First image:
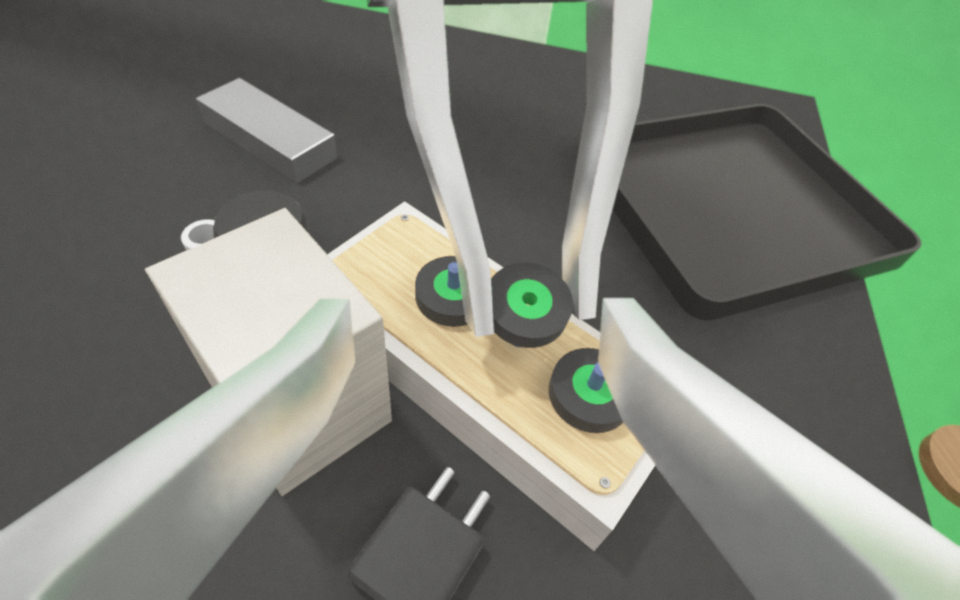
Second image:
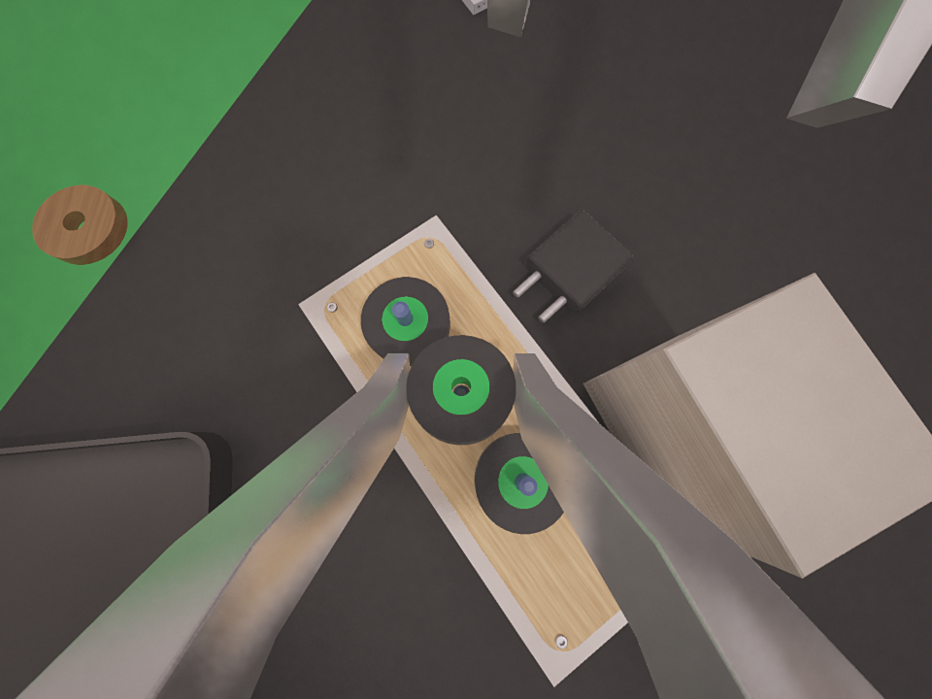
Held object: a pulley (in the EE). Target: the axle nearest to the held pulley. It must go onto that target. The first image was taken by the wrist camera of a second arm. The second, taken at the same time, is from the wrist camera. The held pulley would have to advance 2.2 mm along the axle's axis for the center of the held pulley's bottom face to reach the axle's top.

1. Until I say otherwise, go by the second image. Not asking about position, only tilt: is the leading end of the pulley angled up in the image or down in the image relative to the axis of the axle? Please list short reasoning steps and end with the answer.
Leading end at (461, 392)
10 mm back along its center line: (461, 386)
If it were straight, that would be at (461, 389)
The difference has a component of 3.4 px up in the image
At about 2.9 px/mm, that's 3.4 / 2.9 = 1.2 mm
Its back end leans asin(1.2 / 10) = 7° that way, so its leading end points down in the image
Answer: Down
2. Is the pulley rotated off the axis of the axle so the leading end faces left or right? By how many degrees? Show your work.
Leading end at (461, 392)
10 mm back along its center line: (461, 386)
If it were straight, that would be at (461, 389)
The difference has a component of 0.2 px left
At about 2.91 px/mm, that's 0.2 / 2.91 = 0.1 mm
Its back end leans asin(0.1 / 10) = 1° that way, so its leading end points right
Answer: 1° right
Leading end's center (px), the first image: (525, 310)
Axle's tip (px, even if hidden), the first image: (524, 313)
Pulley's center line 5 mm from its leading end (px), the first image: (527, 304)
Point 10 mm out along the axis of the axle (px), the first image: (528, 299)
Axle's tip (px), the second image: (461, 393)
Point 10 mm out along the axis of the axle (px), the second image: (461, 390)
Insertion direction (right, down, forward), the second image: [-0.01, 0.21, 0.98]
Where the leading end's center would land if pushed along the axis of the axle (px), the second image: (461, 393)
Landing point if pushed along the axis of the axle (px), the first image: (524, 313)
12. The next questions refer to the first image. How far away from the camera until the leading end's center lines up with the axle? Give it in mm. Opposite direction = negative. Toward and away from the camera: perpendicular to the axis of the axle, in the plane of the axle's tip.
0.0
